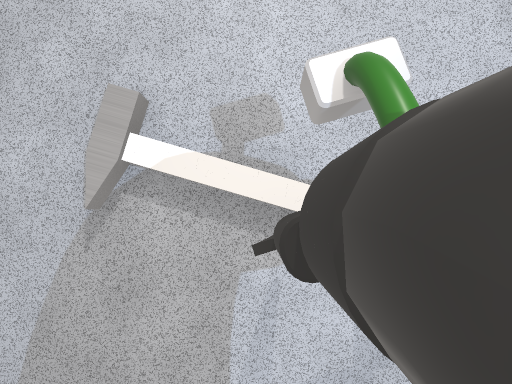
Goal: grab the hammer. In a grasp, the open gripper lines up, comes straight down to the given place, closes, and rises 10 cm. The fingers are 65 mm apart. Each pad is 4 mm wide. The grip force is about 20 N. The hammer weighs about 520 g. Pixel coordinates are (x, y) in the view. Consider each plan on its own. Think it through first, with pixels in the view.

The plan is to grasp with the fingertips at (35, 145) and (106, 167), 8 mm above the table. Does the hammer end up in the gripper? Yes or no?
Way in: a finger hits the hammer at (97, 162).
Answer: No

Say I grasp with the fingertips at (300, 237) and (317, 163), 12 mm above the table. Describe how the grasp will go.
Way in: clear.
The fingers overlap it by 8 mm from their tips.
Width at the pads: 23 mm
Once gripped, the pads press on it head-on.
Weight: about 520 g
Center of mass: (135, 145), 155 mm horizontally from the middle of where it's gripped
That's more twist than the pads can resist.
Answer: It swings in the fingers, since they grip too far from its center of mass.

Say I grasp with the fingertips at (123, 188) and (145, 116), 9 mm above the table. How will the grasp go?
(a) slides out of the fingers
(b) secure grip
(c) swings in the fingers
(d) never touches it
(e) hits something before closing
Way in: clear.
The fingers overlap it by 11 mm from their tips.
Width at the pads: 23 mm
Once gripped, the pads press on it head-on.
Weight: about 520 g
Center of mass: (135, 145), 1 mm horizontally from the middle of where it's gripped
The pads can hold that.
Answer: b

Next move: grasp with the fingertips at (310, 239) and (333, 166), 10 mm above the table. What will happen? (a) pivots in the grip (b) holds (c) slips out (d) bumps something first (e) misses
Way in: clear.
The fingers overlap it by 10 mm from their tips.
Width at the pads: 23 mm
Once gripped, the pads press on it head-on.
Weight: about 520 g
Center of mass: (135, 145), 166 mm horizontally from the middle of where it's gripped
That's more twist than the pads can resist.
Answer: a

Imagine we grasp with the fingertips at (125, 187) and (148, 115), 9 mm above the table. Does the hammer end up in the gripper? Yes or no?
Way in: clear.
The fingers overlap it by 11 mm from their tips.
Width at the pads: 23 mm
Once gripped, the pads press on it head-on.
Weight: about 520 g
Center of mass: (135, 145), 3 mm horizontally from the middle of where it's gripped
The pads can hold that.
Answer: Yes
